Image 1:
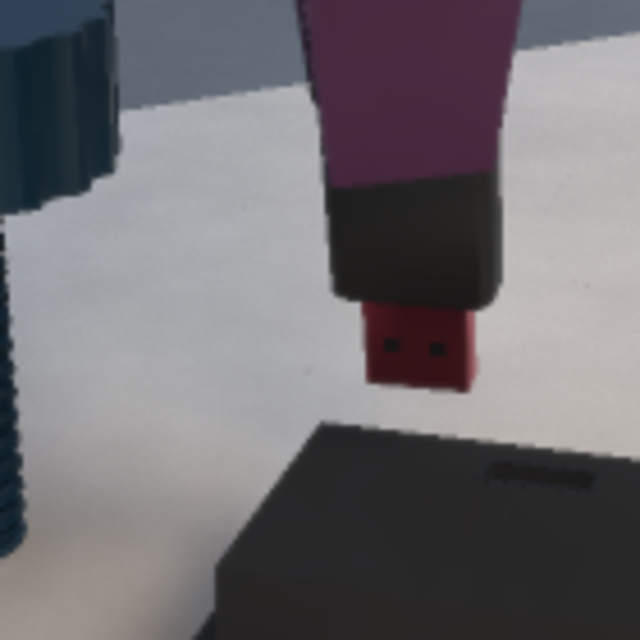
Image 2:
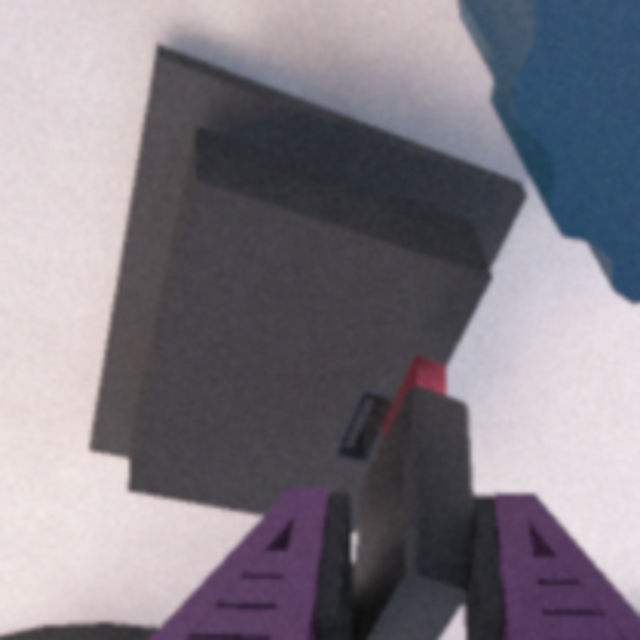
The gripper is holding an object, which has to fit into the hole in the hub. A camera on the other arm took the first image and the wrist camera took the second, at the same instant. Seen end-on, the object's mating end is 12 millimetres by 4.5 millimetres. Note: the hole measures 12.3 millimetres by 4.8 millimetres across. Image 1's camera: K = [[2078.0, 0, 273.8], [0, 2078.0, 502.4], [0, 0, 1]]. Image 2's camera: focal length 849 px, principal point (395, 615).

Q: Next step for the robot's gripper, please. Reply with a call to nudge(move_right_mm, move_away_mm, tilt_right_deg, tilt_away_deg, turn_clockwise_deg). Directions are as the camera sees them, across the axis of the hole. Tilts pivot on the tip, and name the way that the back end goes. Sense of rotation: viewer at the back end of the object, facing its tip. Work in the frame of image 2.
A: nudge(-7.8, 11.8, 9, 6, 1)

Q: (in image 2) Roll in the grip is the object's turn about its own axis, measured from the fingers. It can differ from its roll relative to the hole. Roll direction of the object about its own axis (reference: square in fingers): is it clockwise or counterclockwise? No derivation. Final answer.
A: Clockwise

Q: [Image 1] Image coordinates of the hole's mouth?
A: (539, 475)

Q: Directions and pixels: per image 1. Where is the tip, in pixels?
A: (421, 379)

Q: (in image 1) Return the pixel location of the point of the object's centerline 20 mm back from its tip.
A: (414, 224)

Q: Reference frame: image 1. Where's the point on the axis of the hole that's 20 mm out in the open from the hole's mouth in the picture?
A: (547, 311)

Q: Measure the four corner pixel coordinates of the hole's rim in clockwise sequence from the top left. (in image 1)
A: (491, 460), (596, 473), (589, 491), (481, 478)

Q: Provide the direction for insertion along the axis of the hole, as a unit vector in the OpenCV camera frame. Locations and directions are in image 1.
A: [0.01, 0.90, 0.44]

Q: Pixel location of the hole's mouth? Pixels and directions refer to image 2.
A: (365, 428)

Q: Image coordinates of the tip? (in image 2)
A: (413, 396)

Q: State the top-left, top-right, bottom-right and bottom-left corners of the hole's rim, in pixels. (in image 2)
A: (364, 392), (394, 399), (365, 461), (336, 454)

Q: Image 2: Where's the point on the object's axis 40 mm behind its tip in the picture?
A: (409, 614)

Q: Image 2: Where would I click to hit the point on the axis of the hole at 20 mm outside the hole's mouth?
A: (382, 521)

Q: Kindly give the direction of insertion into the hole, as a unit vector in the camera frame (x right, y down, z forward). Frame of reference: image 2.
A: [-0.14, -0.78, 0.61]

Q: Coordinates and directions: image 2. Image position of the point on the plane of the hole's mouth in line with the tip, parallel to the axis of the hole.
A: (402, 352)

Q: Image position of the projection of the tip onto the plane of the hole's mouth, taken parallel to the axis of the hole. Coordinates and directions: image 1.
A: (420, 459)

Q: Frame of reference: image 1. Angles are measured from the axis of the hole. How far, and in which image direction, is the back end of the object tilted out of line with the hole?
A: 3° to the left

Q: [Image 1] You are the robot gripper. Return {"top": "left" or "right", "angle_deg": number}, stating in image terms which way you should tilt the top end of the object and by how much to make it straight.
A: {"top": "right", "angle_deg": 3}
